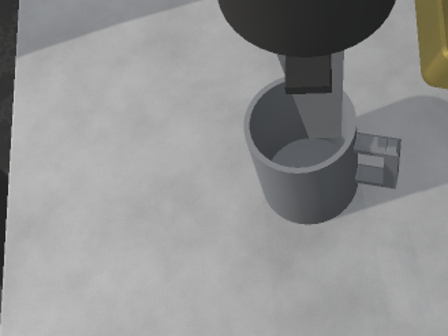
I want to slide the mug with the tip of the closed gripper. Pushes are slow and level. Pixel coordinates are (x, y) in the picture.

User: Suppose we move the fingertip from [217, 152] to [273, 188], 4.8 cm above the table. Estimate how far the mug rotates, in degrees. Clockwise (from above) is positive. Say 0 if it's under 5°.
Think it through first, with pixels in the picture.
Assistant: In the picture, it goes mostly right.
The center of mass is at [315, 157]. Projected to the push's height, it's at [314, 150].
The push's line passes below the center of mass.
Pushing right, below the center of mass, turns it counterclockwise.
Answer: -25
